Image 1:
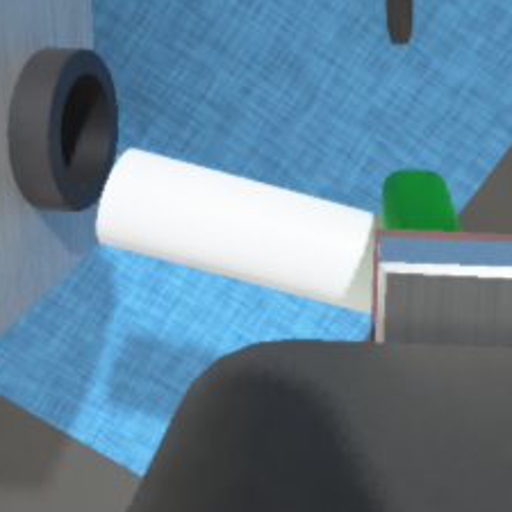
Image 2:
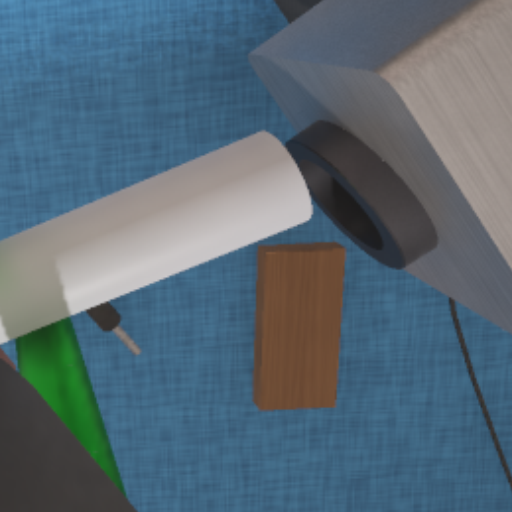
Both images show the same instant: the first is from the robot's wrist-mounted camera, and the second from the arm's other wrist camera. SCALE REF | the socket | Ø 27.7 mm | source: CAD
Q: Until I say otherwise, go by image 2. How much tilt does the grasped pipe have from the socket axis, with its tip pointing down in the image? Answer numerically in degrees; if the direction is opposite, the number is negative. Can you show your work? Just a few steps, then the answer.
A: Tip at (282,175)
50 mm back along its center line: (92,254)
If it were straight, that would be at (114,290)
The difference has a component of 41.1 px up in the image
At about 4.06 px/mm, that's 41.1 / 4.06 = 10.1 mm
Its back end leans asin(10.1 / 50) = 12° that way, so its tip points down in the image
So: 12
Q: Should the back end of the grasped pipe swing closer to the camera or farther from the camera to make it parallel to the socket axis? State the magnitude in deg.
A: Farther, 7°
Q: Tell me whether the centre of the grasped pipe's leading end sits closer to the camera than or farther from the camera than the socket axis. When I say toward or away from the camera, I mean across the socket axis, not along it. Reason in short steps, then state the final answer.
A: Image 2: tip at (282,175), socket at (339,204)
Image 1: tip at (119,195), socket at (87,130)
Let g be the gap along the axis, d the offset away from image 2's camera, and s the offset downward in image 2
s ≈ -12.9 mm
In image 2 it looks 5.2 mm out along the axis: 0.97 g + 0.23 d + 0.01 s = 5.2
In image 1 it looks 15.7 mm across the axis (down is positive): -0.67 d - 0.74 s = 15.7
Solving: g = 7.7 mm, d = -9.2 mm
So: Closer
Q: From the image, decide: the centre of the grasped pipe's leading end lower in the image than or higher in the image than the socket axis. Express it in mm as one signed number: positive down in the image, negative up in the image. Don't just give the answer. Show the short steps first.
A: Tip at (282,175), socket at (339,204)
Gap along the axis ≈ 7.6 mm
Pushed straight in, it lands at (310,157)
Its miss has a component of 55.8 px up in the image
Scale that way ≈ 4.34 px/mm
Offset = 55.8 / 4.34 = 12.9 mm
So: -12.9
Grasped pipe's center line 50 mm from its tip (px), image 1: (315,248)
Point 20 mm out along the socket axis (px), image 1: (169,133)
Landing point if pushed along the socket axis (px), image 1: (88,194)
